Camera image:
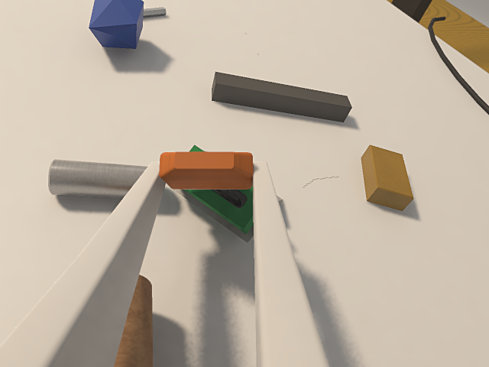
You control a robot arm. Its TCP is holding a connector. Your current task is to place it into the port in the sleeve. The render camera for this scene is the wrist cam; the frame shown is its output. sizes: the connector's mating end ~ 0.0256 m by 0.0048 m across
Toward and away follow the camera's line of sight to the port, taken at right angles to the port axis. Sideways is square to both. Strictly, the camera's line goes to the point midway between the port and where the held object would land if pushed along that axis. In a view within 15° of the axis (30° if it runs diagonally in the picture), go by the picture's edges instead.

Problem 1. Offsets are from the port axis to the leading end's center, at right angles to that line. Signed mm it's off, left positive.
1.2 mm
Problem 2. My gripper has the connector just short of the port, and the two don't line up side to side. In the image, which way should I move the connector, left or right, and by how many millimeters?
Right, 1.2 mm
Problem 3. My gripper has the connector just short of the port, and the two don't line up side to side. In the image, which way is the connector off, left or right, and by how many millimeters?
Left, 1.2 mm
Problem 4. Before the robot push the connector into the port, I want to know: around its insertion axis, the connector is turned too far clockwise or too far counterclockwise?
Too far counterclockwise
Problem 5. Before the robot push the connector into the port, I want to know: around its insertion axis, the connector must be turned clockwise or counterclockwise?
Clockwise
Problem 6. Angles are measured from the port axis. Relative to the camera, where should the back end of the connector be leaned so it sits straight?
Away from the camera
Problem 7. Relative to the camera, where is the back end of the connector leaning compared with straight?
Toward the camera
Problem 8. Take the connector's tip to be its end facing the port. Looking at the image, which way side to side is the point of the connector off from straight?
Left
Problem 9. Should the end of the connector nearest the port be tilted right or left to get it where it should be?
right
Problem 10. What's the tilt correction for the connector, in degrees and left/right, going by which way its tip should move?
2° right
